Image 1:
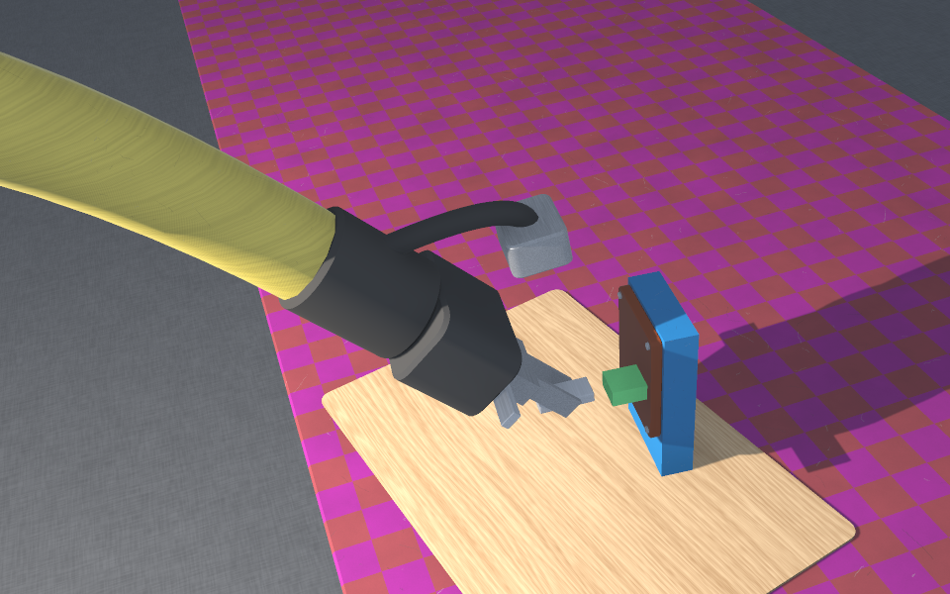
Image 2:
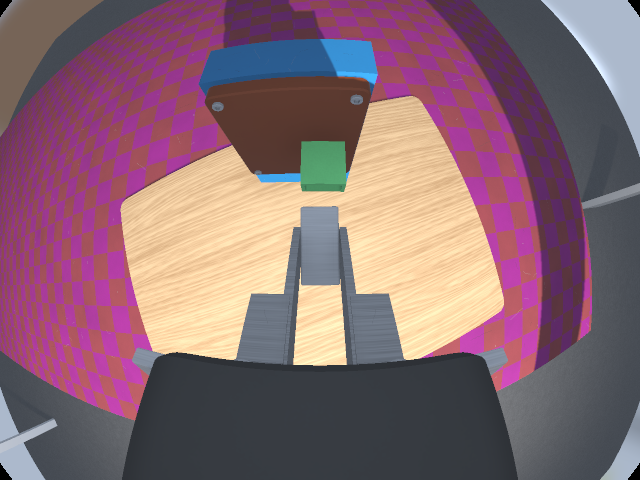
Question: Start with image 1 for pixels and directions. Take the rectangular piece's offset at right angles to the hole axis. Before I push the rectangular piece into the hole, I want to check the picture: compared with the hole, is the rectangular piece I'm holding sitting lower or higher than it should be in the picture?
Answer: higher
